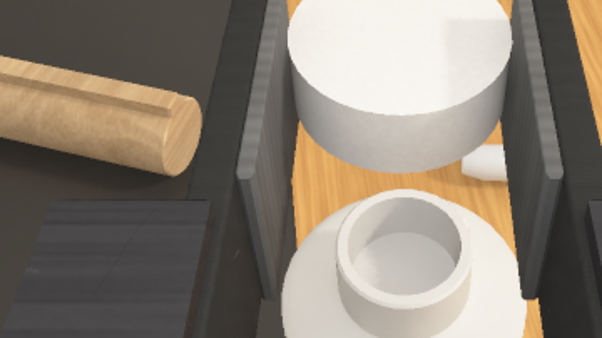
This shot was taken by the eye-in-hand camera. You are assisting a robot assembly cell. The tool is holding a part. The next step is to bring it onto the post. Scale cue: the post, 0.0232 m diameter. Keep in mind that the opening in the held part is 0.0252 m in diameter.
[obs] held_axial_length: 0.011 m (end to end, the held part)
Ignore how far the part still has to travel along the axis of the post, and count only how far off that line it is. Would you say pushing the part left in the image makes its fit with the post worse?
Yes
